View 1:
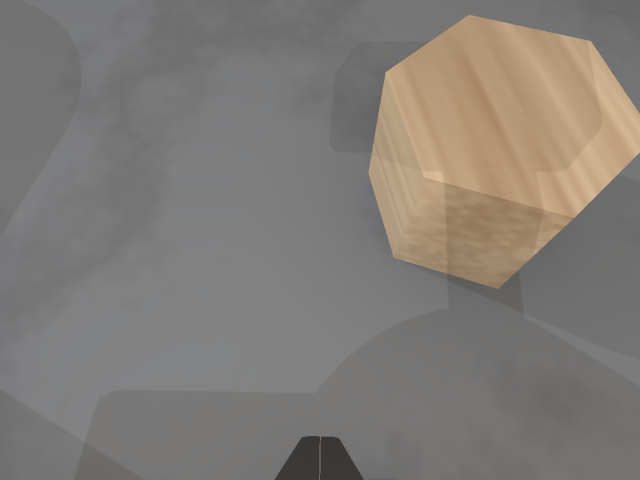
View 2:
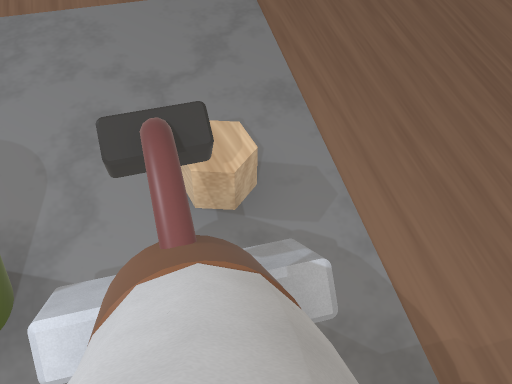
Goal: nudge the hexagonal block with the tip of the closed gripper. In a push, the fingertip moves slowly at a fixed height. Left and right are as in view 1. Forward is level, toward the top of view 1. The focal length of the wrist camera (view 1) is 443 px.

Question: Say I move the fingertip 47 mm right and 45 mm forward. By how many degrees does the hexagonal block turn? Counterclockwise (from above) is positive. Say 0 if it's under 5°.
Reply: 13
